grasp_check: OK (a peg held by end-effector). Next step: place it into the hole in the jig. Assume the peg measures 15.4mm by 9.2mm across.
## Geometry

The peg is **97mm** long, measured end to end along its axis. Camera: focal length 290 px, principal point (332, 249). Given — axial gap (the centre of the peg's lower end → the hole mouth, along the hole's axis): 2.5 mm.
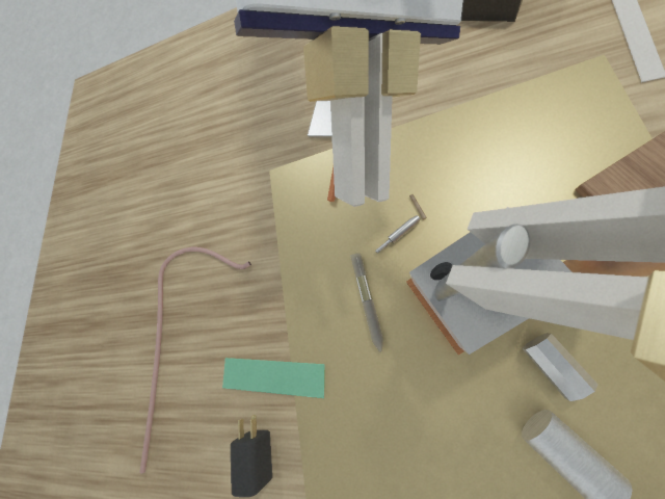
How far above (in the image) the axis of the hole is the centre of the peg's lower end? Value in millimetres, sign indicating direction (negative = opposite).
-12.5

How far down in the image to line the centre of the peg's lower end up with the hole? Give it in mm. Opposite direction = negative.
-12.5

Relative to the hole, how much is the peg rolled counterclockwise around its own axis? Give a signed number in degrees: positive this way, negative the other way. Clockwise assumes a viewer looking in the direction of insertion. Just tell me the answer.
33

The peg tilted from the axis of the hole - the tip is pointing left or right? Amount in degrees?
10° left

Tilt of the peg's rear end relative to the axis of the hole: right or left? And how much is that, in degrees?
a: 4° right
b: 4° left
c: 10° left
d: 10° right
d

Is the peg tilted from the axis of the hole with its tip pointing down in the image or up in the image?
down

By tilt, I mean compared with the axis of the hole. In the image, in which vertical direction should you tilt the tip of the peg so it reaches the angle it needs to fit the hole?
Up
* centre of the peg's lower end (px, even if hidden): (442, 290)
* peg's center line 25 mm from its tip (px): (453, 283)
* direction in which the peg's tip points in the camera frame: [0.13, 0.28, 0.95]
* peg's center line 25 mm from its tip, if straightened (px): (444, 285)
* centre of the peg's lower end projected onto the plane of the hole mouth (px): (442, 290)
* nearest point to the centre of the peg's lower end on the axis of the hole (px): (441, 270)
